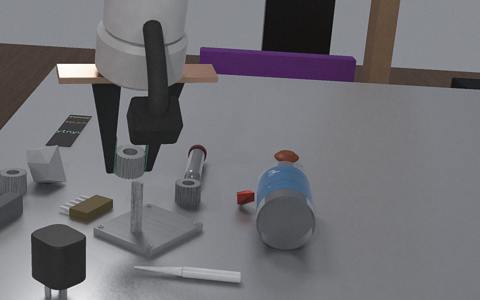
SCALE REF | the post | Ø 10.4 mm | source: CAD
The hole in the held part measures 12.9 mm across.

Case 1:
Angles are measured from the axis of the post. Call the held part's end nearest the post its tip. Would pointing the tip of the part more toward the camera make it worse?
No
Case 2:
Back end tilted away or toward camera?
toward
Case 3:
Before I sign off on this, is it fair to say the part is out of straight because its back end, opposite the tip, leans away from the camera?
No
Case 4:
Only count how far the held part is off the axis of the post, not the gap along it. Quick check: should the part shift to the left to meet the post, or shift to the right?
It should shift to the right.
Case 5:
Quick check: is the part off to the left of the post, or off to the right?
It's off to the left.
